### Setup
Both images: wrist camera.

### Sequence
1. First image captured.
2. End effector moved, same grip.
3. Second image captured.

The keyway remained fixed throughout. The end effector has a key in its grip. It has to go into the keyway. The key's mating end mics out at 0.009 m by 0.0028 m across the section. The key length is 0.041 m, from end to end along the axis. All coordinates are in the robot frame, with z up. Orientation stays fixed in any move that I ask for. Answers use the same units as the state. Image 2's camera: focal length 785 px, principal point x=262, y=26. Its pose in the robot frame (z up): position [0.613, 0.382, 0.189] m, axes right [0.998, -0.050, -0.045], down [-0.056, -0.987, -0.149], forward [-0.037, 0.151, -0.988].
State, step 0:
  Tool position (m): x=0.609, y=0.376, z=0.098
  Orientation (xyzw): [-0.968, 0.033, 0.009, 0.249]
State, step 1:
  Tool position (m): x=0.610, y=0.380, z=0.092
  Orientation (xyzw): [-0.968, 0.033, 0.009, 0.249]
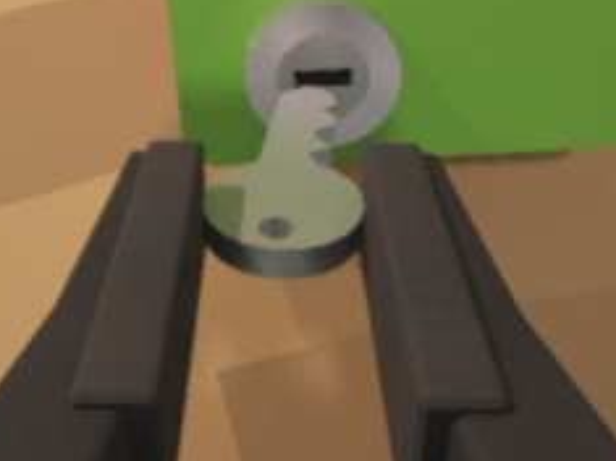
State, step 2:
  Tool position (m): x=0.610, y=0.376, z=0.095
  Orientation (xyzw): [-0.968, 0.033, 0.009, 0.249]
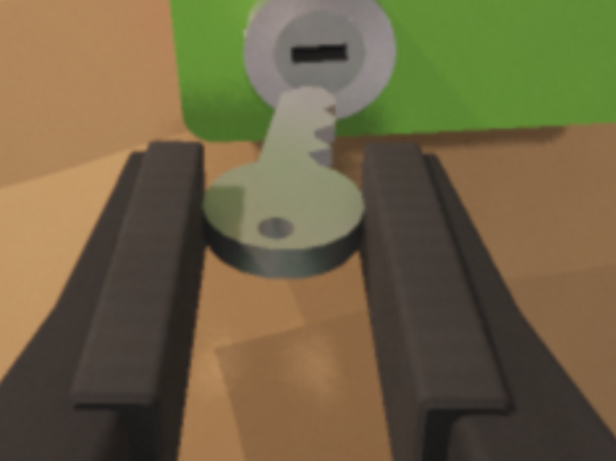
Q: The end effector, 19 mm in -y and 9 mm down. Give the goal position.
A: x=0.610, y=0.357, z=0.086
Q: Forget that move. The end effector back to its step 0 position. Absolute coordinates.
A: x=0.609, y=0.376, z=0.098
